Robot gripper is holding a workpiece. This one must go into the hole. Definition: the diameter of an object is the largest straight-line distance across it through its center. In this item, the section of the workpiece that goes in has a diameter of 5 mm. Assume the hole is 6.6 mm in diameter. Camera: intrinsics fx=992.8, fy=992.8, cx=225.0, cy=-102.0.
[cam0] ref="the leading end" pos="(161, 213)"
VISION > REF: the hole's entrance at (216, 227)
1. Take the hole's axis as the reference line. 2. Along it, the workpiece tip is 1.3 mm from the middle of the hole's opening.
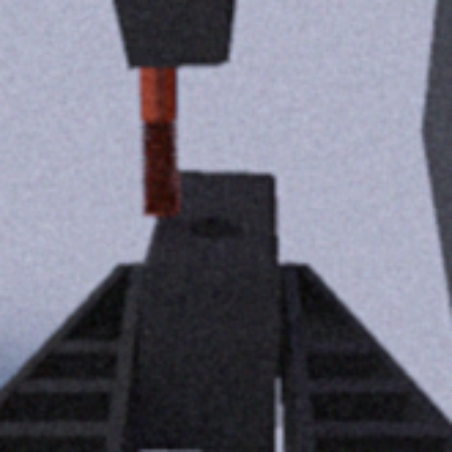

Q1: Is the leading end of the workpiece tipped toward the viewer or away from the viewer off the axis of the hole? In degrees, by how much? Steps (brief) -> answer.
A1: Leading end at (161, 213)
10 mm back along its center line: (159, 130)
If it were straight, that would be at (162, 133)
The difference has a component of 4.3 px away from the viewer
At about 2.38 px/mm, that's 4.3 / 2.38 = 1.8 mm
Its tail end leans asin(1.8 / 10) = 10° that way, so its leading end points toward the viewer
=> toward, 10°

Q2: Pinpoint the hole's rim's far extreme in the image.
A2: (216, 217)

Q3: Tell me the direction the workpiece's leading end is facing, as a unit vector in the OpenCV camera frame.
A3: [0.03, 0.99, -0.13]

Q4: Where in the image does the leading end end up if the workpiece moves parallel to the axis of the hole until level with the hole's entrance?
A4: (161, 223)
